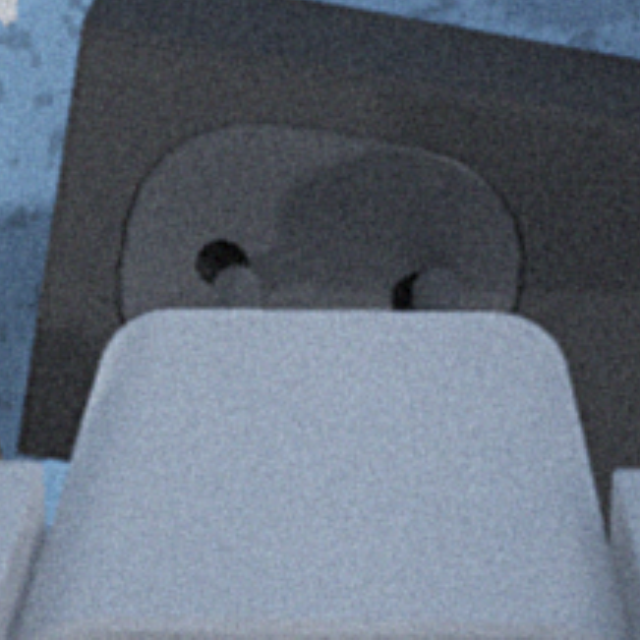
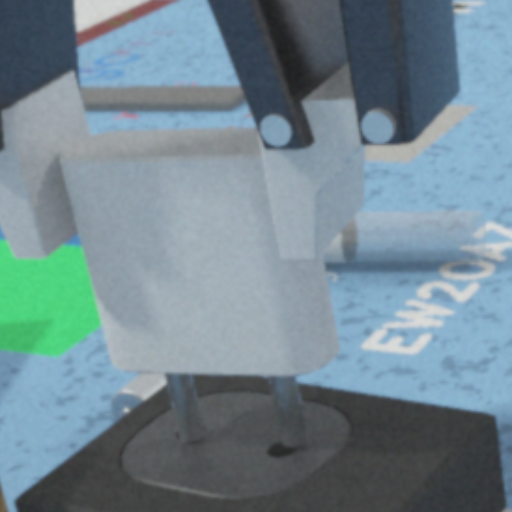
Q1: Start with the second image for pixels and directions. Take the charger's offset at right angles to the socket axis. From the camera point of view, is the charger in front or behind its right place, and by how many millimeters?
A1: In front, 1.1 mm
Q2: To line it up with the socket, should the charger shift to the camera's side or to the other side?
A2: the other side
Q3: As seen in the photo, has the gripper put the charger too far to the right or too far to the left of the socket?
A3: It has put it too far to the right.
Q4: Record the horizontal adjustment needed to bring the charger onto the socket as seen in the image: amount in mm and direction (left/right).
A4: 1.3 mm left
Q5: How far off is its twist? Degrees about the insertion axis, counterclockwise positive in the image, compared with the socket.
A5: +11
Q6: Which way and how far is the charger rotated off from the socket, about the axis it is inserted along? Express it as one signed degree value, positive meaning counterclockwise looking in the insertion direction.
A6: +11°
